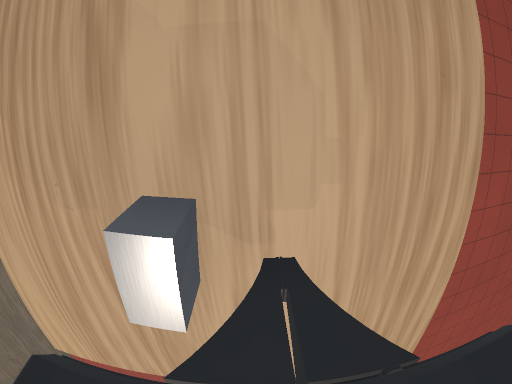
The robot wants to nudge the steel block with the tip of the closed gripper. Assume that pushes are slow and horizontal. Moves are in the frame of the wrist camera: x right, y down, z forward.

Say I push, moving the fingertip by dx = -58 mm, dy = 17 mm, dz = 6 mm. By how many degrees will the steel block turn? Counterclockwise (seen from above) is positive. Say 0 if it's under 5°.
-51

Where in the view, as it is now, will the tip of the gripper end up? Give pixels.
(157, 289)
